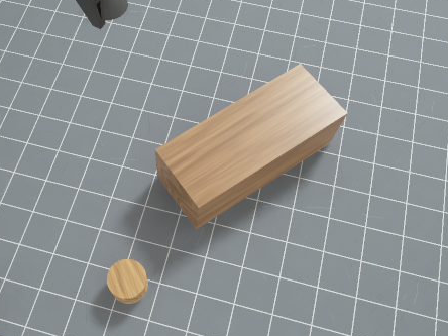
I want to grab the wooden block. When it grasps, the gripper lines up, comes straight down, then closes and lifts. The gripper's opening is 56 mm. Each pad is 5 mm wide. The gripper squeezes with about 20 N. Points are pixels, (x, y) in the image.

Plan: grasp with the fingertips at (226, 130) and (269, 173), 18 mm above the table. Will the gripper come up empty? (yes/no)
yes
